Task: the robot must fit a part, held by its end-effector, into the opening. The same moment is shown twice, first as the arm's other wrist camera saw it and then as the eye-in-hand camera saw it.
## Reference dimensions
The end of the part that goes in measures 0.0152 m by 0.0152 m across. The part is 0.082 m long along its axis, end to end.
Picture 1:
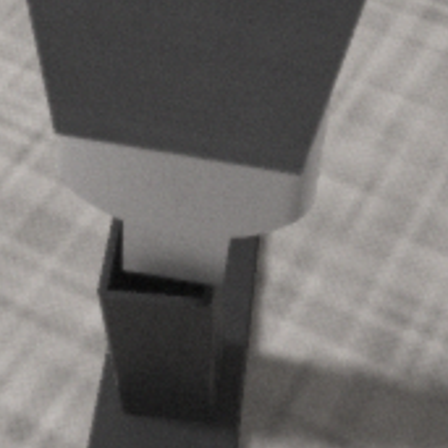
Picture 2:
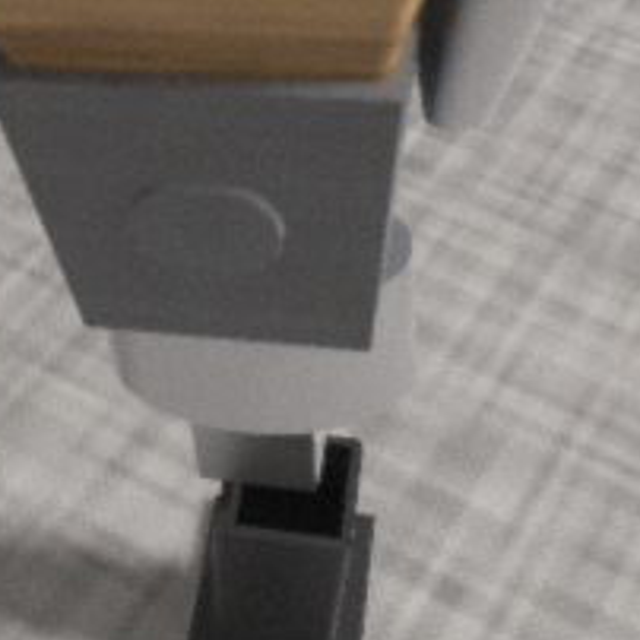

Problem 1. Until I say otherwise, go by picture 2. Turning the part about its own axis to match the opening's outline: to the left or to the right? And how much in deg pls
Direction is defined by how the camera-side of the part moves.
2.0 degrees right
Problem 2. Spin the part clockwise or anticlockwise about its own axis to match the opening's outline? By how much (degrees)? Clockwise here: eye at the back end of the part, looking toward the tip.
2.0 degrees anticlockwise
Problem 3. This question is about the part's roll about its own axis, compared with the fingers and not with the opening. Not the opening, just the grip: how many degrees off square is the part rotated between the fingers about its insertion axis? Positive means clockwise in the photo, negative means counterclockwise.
11.3°
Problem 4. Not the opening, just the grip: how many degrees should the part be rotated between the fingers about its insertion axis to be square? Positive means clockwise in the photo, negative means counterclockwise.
-11.3°
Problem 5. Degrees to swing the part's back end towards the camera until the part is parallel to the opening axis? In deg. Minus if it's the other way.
-0.8
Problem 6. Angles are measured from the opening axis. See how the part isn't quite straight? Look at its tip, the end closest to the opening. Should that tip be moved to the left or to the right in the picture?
Left
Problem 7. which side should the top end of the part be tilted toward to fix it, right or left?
right
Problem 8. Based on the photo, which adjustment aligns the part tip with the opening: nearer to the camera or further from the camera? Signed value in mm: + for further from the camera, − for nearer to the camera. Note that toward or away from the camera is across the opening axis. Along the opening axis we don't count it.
-2
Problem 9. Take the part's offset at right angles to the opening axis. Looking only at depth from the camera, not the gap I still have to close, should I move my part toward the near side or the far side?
Toward the near side.
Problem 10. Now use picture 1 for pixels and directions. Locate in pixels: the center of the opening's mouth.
(161, 254)
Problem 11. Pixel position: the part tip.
(180, 240)
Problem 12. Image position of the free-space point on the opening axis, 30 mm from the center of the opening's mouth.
(149, 131)
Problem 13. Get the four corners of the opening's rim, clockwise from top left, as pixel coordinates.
(122, 213), (213, 220), (202, 298), (106, 290)
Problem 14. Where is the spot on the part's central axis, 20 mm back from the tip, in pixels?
(188, 156)
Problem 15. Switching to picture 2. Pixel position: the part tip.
(267, 439)
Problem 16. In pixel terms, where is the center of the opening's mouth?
(290, 484)
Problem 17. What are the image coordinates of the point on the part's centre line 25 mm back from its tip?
(256, 311)
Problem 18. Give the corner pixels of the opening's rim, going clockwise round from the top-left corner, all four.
(242, 432), (352, 446), (341, 539), (225, 523)
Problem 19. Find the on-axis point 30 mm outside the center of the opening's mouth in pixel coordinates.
(305, 337)
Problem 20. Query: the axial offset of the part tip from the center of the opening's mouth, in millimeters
7
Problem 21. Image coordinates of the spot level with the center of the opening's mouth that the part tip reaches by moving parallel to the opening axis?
(265, 470)
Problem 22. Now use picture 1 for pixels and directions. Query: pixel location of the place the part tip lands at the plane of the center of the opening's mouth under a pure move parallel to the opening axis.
(182, 265)
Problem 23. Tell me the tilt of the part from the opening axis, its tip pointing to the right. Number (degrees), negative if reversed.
-5.4
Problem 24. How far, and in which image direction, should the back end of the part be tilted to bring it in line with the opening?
5.4° to the left
